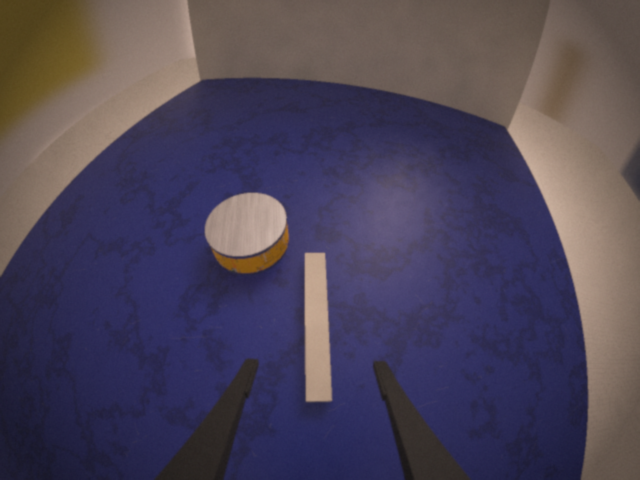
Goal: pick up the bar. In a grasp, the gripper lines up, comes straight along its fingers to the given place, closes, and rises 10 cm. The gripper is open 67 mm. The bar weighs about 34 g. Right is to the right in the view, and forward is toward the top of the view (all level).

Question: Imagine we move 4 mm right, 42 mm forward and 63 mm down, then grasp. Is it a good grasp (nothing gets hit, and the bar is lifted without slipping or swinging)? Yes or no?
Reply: Yes

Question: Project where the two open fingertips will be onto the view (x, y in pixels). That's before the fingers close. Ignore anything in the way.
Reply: [281, 328] and [358, 329]

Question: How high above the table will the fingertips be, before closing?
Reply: 9 mm

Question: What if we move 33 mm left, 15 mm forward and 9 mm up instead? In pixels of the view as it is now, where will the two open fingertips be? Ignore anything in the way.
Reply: [206, 328] and [317, 336]

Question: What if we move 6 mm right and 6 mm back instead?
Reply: [267, 371] and [382, 372]

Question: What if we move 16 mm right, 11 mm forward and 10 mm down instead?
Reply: [289, 349] and [393, 348]

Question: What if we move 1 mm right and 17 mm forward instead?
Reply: [262, 334] and [372, 336]
